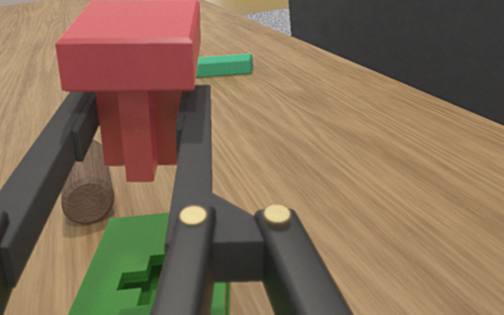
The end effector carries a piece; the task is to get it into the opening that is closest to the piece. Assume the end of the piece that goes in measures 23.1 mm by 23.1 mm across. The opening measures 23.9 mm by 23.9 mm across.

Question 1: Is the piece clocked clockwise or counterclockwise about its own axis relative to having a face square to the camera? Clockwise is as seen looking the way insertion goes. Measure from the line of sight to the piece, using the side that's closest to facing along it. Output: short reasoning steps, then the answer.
Across its bottom, its midline runs from (111, 161) to (181, 160)
Square to the camera, that would run from (110, 165) to (181, 156)
So it's rolled about 11° clockwise
Answer: Clockwise
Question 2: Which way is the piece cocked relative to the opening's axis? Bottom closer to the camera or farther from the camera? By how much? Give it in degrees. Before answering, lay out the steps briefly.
Bottom at (146, 160)
30 mm back along its center line: (139, 69)
If it were straight, that would be at (131, 63)
The difference has a component of 4.5 px closer to the camera
At about 0.86 px/mm, that's 4.5 / 0.86 = 5.2 mm
Its tail end leans asin(5.2 / 30) = 10° that way, so its bottom points farther from the camera
Answer: 10 degrees farther
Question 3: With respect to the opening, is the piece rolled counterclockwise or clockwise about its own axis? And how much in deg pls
1 degree counterclockwise
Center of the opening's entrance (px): (156, 277)
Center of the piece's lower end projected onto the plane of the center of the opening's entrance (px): (164, 277)
